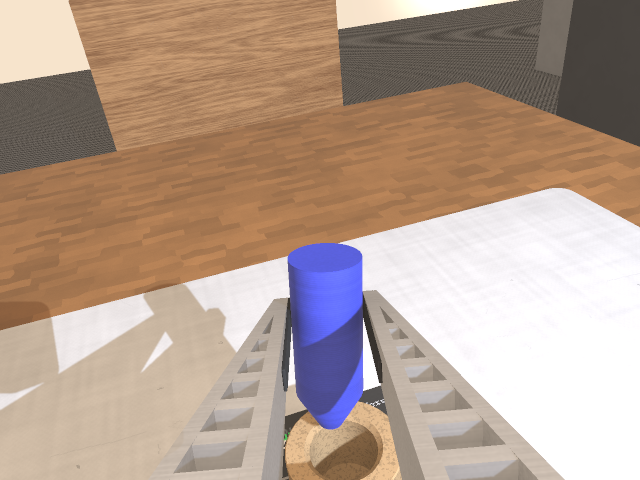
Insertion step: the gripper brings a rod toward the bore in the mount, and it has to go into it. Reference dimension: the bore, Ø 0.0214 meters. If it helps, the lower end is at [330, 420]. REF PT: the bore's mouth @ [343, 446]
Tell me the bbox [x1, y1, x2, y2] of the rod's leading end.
[318, 412, 342, 429]
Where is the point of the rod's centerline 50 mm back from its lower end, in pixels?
[325, 278]
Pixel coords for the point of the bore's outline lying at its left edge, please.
[309, 450]
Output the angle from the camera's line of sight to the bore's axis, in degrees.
36°
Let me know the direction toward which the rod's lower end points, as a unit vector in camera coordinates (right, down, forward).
[0.04, 0.93, 0.36]
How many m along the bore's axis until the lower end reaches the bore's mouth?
0.0041 m
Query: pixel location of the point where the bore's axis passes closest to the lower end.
[342, 437]
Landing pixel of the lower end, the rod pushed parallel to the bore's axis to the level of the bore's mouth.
[331, 429]
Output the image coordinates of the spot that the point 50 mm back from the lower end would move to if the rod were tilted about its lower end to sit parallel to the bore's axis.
[315, 296]
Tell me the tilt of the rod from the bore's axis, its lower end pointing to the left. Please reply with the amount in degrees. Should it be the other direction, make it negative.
4
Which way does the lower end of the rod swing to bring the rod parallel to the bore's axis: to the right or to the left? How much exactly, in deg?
Right, 4°
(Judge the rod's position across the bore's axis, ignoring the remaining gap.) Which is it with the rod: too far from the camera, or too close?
Too far from the camera, 6.8 mm.
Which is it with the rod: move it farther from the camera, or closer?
Move it closer to the camera, 6.8 mm.
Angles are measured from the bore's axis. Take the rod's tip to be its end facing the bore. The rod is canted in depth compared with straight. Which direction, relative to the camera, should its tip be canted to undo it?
Away from the camera
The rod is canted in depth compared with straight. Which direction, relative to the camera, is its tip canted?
Toward the camera
